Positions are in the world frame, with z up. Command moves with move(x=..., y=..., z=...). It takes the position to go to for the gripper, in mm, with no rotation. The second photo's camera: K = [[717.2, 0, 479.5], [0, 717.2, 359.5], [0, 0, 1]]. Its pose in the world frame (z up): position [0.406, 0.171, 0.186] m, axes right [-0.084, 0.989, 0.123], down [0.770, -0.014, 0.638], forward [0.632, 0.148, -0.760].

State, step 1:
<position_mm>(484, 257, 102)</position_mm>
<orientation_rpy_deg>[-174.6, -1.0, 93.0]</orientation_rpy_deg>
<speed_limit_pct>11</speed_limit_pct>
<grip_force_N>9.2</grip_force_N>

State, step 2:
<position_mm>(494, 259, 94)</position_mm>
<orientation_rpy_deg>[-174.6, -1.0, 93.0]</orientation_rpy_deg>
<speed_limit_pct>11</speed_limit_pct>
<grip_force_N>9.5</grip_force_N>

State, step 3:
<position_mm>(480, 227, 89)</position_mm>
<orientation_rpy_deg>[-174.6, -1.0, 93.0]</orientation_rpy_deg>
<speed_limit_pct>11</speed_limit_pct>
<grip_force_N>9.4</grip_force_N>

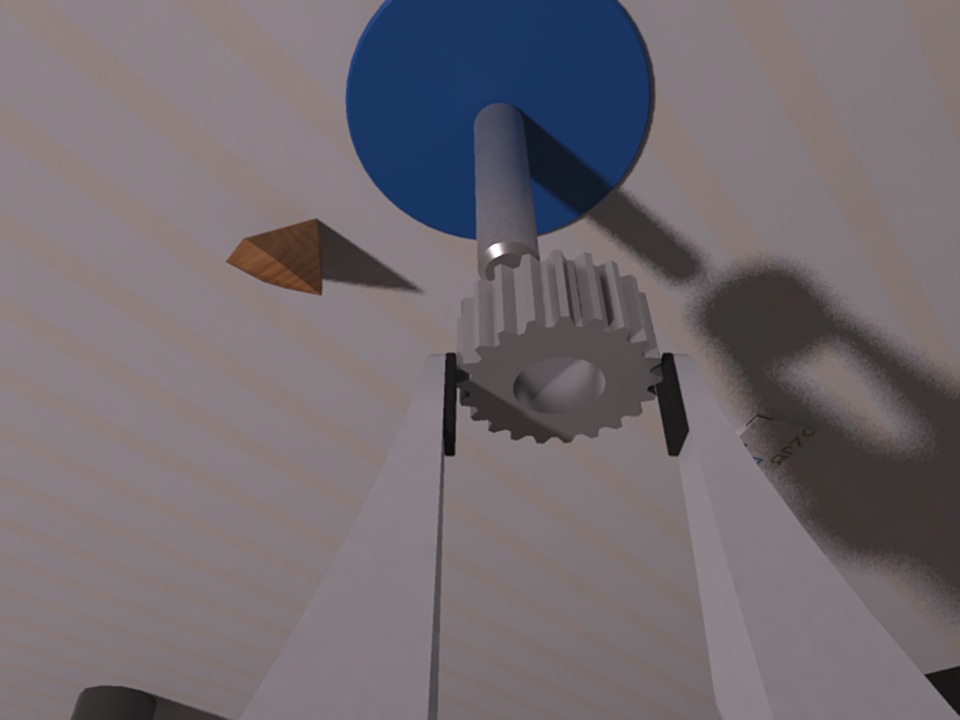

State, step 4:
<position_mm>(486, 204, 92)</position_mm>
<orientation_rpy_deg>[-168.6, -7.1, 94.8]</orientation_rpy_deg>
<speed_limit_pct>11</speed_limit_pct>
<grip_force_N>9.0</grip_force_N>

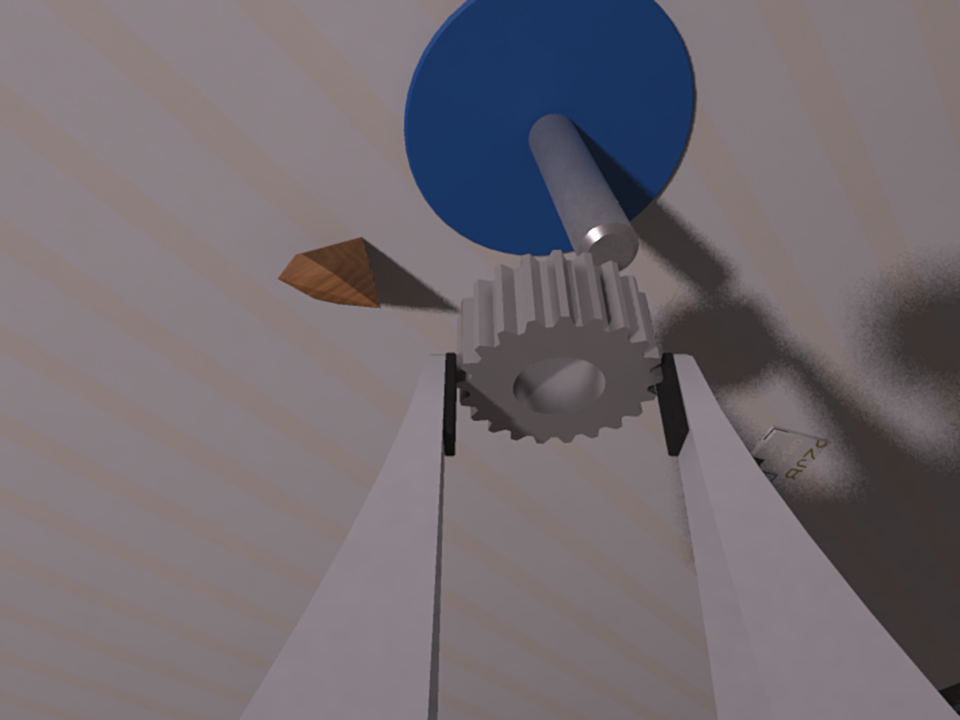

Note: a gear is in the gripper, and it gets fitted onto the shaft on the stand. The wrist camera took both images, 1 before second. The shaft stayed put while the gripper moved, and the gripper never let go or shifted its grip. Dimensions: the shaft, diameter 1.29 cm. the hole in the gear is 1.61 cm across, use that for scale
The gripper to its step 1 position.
move(x=484, y=257, z=102)
